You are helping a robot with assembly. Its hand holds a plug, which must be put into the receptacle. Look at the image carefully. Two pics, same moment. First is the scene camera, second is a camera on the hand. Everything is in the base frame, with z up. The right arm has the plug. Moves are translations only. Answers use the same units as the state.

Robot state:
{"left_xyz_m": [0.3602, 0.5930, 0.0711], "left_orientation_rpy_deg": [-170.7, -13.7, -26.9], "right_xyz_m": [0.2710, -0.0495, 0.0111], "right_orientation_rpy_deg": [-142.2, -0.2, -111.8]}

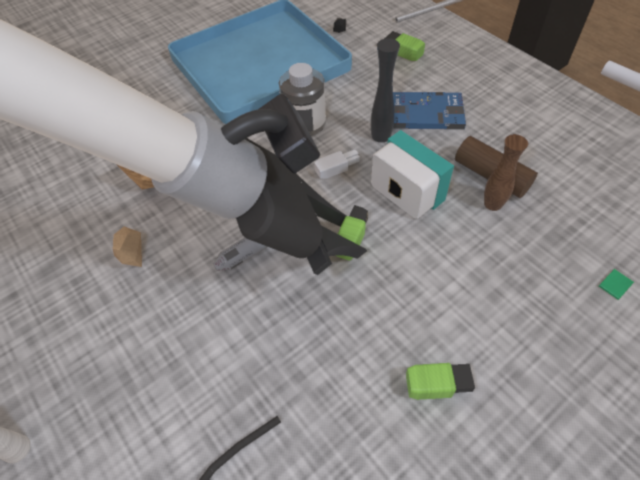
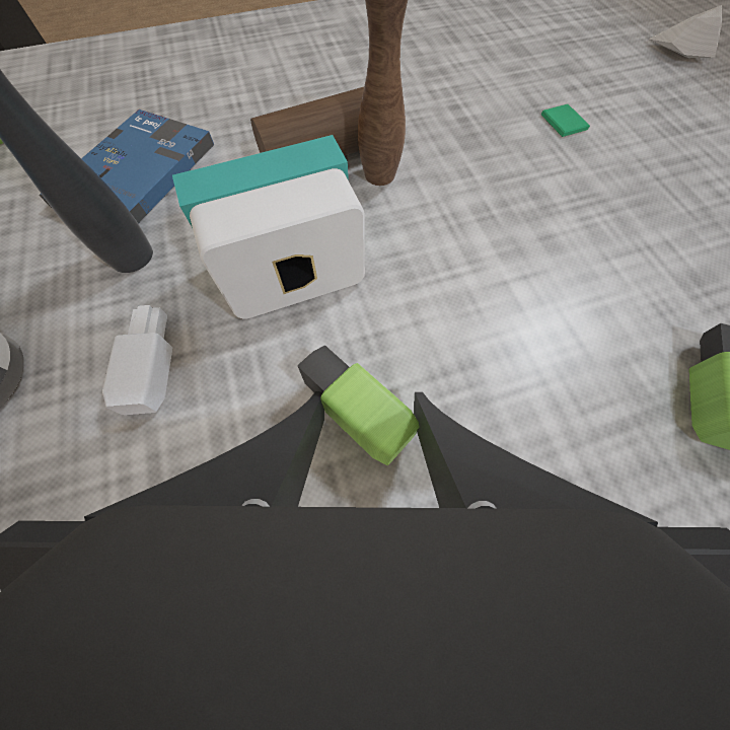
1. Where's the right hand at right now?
[0.2710, -0.0495, 0.0111]
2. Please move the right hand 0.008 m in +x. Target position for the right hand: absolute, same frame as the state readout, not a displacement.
[0.2790, -0.0495, 0.0111]
